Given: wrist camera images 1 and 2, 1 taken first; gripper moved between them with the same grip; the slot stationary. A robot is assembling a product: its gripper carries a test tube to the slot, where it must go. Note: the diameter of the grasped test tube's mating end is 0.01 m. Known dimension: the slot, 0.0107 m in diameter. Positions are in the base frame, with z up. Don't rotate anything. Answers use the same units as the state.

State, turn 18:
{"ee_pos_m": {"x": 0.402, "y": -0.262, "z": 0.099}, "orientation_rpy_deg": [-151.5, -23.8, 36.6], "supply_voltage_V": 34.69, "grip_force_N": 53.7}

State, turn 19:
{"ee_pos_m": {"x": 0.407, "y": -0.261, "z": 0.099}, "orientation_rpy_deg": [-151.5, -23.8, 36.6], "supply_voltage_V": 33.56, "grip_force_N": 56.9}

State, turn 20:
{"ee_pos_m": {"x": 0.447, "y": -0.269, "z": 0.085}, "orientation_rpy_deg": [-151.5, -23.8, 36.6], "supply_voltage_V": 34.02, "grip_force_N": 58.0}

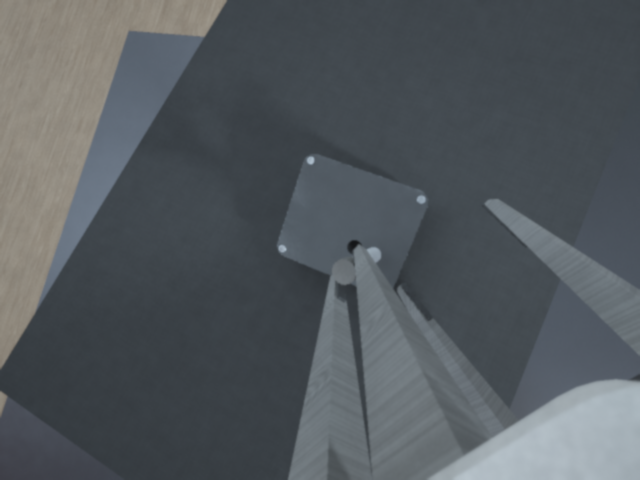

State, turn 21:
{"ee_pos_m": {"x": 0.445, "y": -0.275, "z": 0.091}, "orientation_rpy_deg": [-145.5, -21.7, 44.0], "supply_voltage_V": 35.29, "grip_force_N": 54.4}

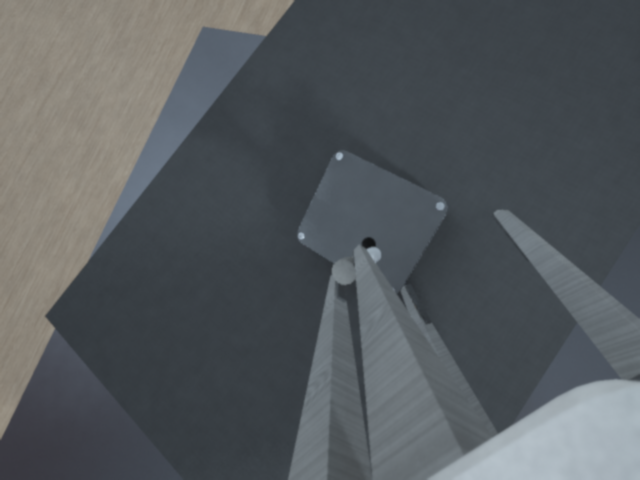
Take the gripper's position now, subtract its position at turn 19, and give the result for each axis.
{"x": 0.038, "y": -0.014, "z": -0.008}

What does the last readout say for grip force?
54.4 N
